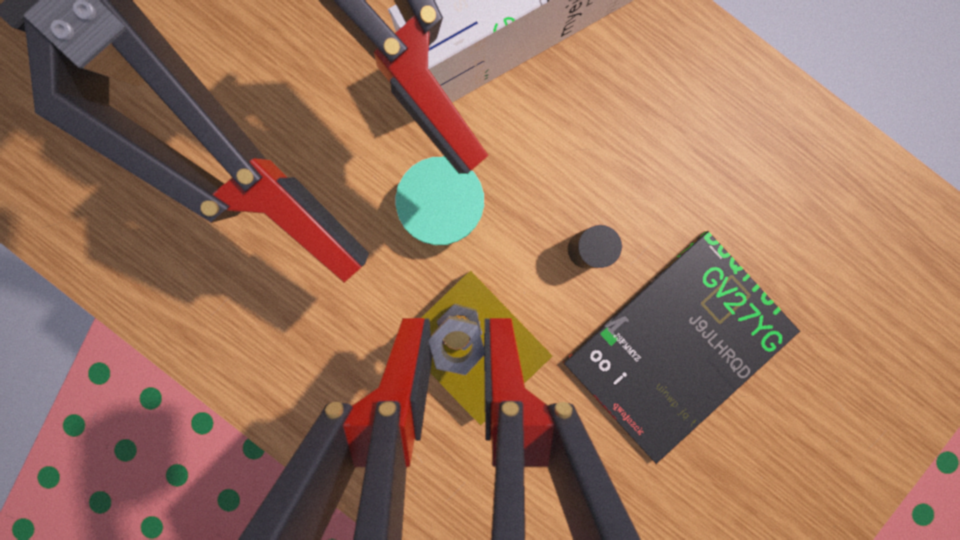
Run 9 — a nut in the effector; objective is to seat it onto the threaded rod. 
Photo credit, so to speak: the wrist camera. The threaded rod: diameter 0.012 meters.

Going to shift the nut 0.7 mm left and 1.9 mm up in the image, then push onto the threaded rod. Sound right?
Not yet. Tilt the nut's back end 3° left, pivoting on its leading end. Then make that move, and slide it straight on.
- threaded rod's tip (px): [456, 335]
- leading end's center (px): [457, 342]
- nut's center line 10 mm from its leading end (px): [457, 346]
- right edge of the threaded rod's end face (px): [470, 335]
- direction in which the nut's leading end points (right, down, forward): [-0.05, 0.01, 1.00]
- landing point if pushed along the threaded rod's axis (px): [458, 340]
